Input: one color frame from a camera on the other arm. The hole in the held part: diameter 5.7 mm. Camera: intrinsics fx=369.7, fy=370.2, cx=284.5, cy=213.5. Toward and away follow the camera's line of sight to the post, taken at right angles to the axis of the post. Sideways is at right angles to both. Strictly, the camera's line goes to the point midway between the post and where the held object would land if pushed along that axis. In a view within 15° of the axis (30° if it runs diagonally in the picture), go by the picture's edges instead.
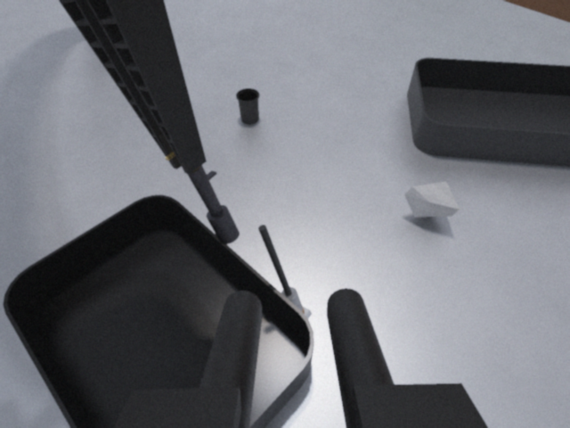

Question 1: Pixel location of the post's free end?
(262, 227)
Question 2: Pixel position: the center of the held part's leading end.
(229, 236)
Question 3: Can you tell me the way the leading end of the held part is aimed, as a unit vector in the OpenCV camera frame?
[0.27, 0.74, 0.62]
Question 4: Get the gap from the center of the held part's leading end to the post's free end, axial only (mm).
2.7
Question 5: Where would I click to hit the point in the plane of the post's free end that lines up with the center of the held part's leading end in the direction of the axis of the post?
(231, 239)
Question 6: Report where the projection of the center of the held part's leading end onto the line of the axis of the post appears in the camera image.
(260, 224)
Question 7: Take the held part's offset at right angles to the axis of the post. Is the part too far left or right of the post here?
left
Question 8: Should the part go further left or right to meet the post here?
right
